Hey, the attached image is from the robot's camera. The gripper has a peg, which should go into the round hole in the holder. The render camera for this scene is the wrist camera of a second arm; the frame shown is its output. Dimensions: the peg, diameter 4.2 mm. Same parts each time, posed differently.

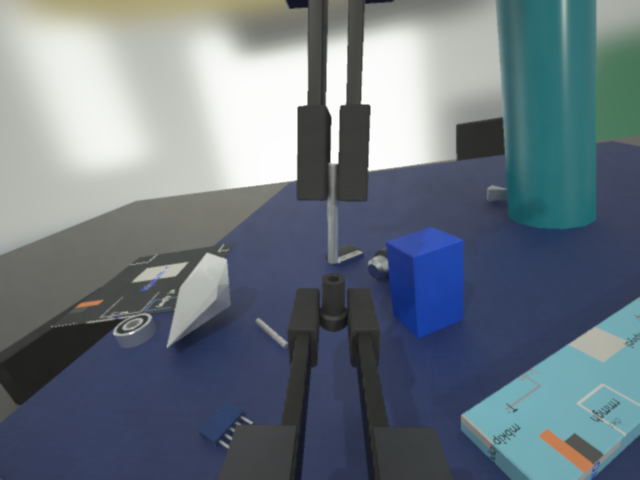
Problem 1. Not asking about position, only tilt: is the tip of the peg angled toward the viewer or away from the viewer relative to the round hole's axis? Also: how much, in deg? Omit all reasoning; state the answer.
0 degrees
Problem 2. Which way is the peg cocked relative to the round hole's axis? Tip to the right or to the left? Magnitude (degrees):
0 degrees
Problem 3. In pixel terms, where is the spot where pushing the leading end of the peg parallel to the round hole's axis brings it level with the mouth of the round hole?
(332, 278)

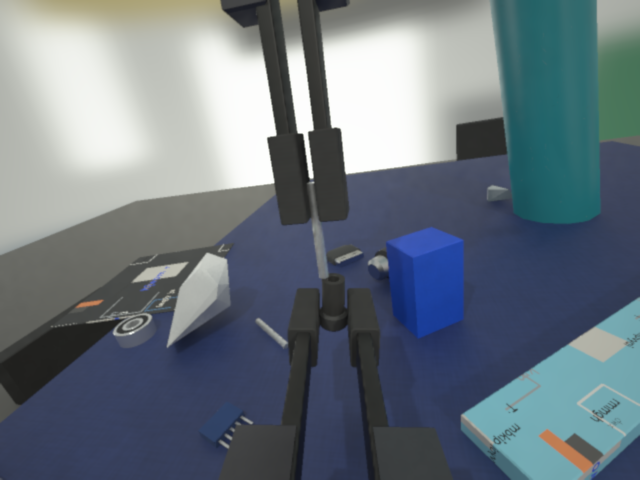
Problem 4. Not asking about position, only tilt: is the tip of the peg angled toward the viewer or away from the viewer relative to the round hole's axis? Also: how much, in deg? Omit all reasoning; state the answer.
toward, 5 degrees
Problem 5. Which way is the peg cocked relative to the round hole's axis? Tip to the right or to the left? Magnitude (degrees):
right, 6 degrees
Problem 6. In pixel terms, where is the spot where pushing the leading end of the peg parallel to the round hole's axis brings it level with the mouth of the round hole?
(324, 278)

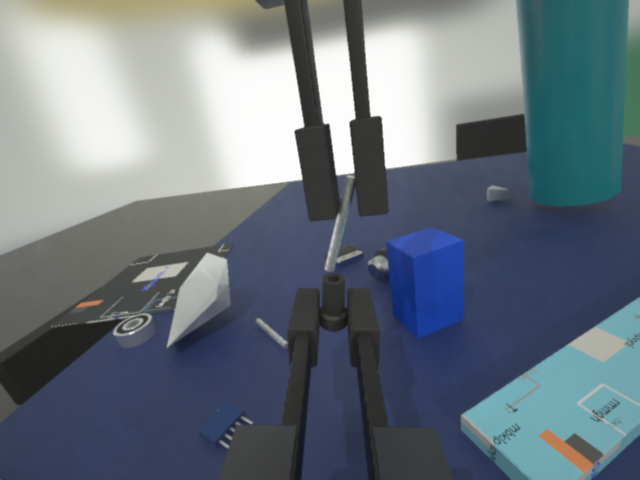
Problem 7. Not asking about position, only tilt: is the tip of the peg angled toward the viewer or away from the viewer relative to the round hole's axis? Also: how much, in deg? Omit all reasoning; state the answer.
away, 1 degree
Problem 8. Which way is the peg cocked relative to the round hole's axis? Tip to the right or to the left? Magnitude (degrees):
left, 13 degrees
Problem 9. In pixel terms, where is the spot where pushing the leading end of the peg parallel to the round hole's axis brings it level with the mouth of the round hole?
(329, 277)

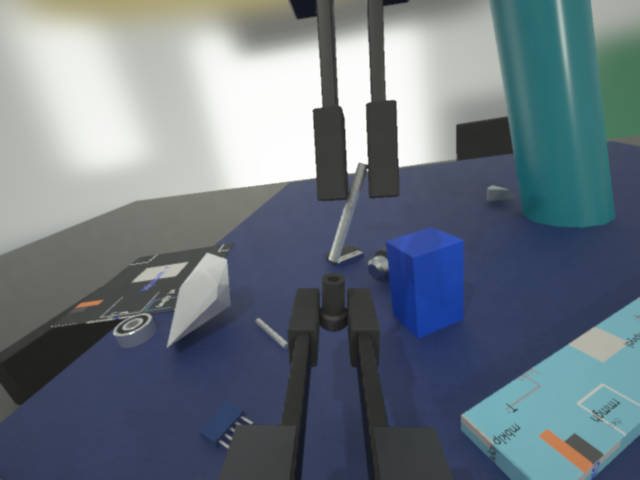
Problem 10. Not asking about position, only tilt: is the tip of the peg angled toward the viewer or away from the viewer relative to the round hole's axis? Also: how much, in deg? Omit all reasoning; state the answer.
toward, 6 degrees
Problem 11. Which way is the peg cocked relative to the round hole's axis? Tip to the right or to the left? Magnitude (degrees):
left, 16 degrees
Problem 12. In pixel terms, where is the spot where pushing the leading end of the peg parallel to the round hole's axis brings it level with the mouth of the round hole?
(333, 280)

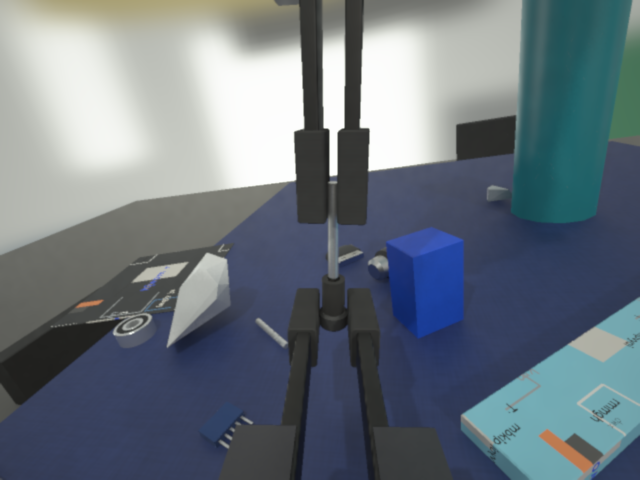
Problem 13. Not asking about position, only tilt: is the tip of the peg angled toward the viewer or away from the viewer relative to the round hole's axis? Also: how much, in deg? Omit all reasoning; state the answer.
0 degrees
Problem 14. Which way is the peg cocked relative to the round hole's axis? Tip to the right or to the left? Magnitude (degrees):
0 degrees
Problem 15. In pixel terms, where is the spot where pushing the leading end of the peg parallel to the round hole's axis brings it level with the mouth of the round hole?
(333, 278)
